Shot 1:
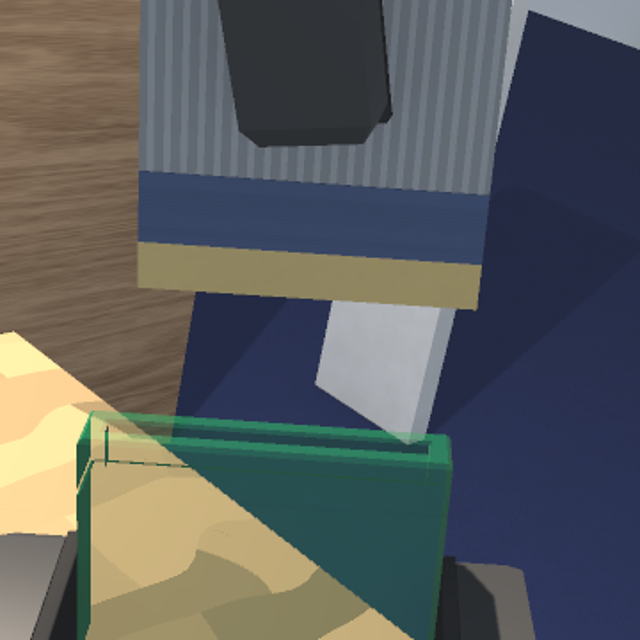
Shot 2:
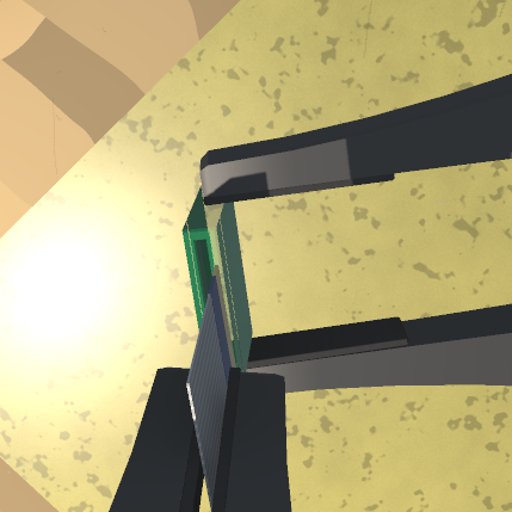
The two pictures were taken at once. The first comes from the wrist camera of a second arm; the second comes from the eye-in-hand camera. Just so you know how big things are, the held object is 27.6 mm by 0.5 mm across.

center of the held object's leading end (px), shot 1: (308, 297)
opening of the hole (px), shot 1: (268, 436)
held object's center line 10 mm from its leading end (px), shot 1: (315, 182)
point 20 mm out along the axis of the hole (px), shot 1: (279, 227)
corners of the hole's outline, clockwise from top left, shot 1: (108, 420), (429, 442), (429, 453), (104, 430)
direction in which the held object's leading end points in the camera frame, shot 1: [-0.08, 0.92, 0.38]
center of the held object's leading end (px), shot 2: (230, 344)
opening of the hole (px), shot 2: (212, 315)
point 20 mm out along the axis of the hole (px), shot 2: (196, 376)
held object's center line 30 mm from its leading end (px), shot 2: (209, 462)
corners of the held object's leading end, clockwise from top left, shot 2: (215, 268), (219, 268), (244, 415), (241, 416)
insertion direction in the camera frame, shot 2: [0.02, -0.31, 0.95]
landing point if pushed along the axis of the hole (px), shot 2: (240, 298)
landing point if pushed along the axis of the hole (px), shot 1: (297, 469)

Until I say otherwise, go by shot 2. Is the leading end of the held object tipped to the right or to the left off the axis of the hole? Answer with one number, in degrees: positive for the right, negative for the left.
-1.2

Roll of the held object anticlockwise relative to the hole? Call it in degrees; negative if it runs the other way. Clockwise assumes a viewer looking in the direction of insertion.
0.9

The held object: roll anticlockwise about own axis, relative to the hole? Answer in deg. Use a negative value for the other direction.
0.9

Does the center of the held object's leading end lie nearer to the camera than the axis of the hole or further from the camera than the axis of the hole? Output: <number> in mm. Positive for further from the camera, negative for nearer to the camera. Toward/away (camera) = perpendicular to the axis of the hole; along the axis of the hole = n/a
-4.6

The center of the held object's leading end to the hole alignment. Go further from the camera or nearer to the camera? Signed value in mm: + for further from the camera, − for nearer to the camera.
4.6

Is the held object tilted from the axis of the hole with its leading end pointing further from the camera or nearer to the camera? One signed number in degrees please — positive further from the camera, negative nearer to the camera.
0.4

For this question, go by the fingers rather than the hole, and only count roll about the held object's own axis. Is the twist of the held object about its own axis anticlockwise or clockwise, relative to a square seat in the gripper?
anticlockwise
